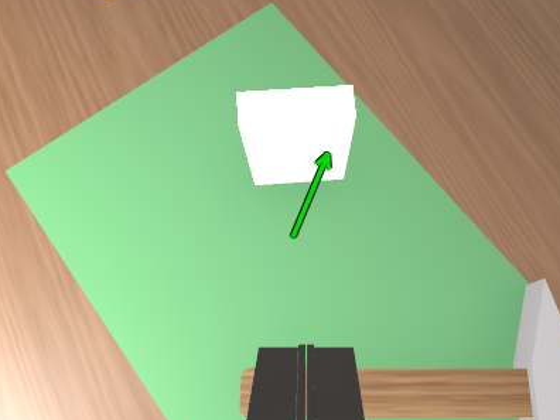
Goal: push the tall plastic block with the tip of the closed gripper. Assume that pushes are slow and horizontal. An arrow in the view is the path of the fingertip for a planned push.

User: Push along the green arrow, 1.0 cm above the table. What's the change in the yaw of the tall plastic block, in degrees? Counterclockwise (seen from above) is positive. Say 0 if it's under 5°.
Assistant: 34
